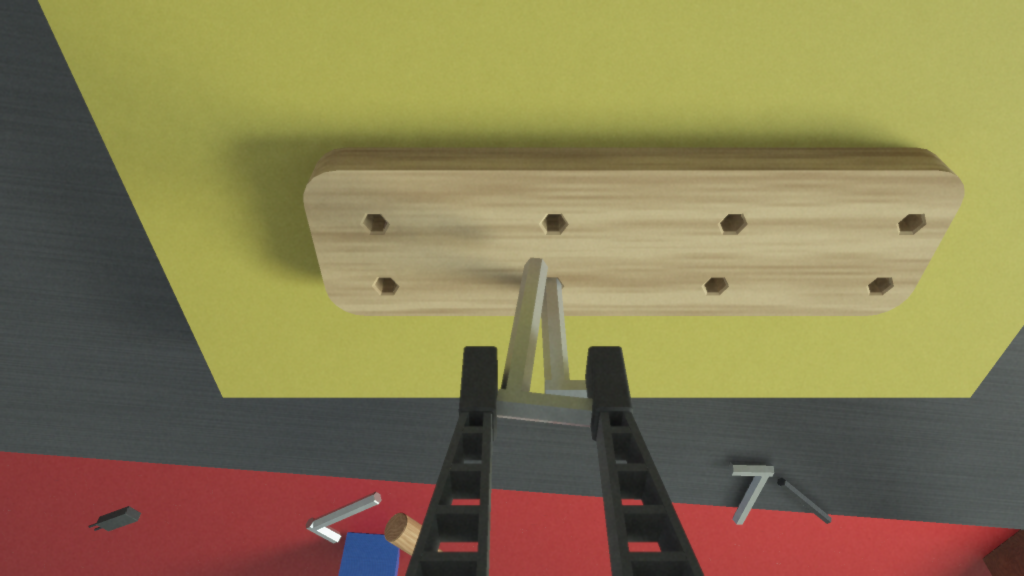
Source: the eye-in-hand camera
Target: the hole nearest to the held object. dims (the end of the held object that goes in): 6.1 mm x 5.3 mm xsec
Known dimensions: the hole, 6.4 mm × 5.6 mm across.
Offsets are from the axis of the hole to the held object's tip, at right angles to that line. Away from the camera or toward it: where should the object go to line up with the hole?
Toward it
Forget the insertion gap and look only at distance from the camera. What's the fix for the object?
Move it toward the camera.
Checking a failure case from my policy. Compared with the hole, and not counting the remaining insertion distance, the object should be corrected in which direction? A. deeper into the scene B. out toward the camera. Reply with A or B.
B
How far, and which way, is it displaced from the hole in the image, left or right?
5.2 mm left
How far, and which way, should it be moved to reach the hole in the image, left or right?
5.2 mm right
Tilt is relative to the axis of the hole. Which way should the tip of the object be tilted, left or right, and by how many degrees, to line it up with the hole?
Left, 8 degrees
